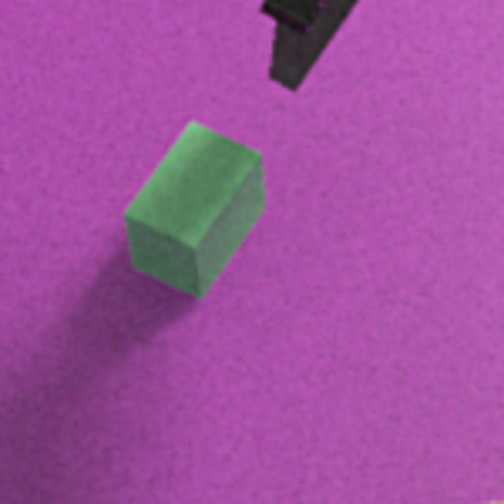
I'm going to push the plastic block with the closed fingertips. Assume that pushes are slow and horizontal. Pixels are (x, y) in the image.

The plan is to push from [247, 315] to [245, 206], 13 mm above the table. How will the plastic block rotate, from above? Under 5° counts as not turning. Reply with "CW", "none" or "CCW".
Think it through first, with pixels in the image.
In the image, it goes mostly up.
The center of mass is at [196, 210].
The push's line passes right of the center of mass.
Pushing up, right of the center of mass, turns it counterclockwise.
Answer: CCW
